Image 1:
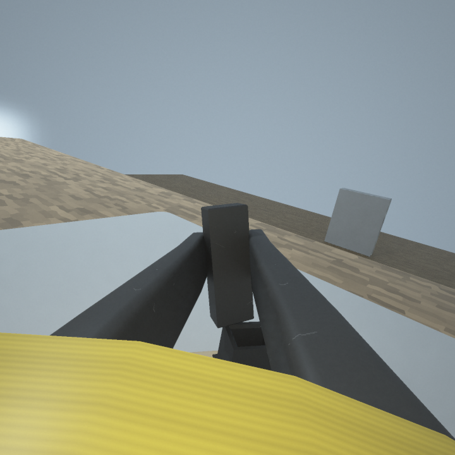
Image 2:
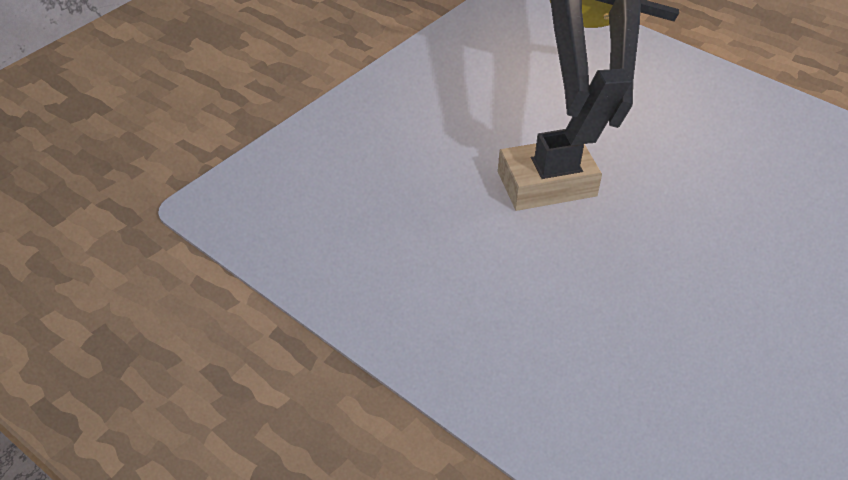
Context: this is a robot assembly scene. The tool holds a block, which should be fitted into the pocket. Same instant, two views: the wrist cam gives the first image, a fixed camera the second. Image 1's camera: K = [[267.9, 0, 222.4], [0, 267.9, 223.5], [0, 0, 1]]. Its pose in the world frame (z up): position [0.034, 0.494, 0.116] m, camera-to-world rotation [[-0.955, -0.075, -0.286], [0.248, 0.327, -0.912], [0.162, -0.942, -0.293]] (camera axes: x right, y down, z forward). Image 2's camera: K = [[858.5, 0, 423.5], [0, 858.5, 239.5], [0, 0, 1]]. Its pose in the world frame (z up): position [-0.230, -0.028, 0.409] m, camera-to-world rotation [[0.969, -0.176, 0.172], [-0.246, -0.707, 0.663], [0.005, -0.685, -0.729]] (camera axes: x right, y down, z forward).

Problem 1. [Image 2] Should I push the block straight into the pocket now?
Not yet. Tilt the block's top 14 degrees left and 4 degrees to the far side, pivoting on its tip. Roll it 5 degrees clockwise, as seen from its top. Shift the block 12.5 mm left and 1.5 mm to the far side. Then slide it straight in.
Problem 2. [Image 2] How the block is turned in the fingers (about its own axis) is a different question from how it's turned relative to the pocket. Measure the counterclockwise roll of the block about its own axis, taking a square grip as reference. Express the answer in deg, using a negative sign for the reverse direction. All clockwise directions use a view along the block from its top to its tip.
24
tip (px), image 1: (231, 318)
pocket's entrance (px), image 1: (253, 334)
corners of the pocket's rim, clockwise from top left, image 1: (231, 326), (266, 325), (276, 342), (238, 344)
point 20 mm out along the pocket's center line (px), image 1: (261, 300)
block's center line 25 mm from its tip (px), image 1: (228, 273)
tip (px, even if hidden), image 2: (579, 138)
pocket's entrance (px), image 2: (560, 139)
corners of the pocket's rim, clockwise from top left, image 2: (543, 135), (571, 131), (577, 142), (549, 147)
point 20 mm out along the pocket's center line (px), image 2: (564, 116)
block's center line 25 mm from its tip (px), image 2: (593, 112)
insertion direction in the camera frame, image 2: [-0.01, 0.68, 0.73]
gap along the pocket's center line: 4.5 mm
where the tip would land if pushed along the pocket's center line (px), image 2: (578, 143)
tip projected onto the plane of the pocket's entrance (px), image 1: (230, 325)
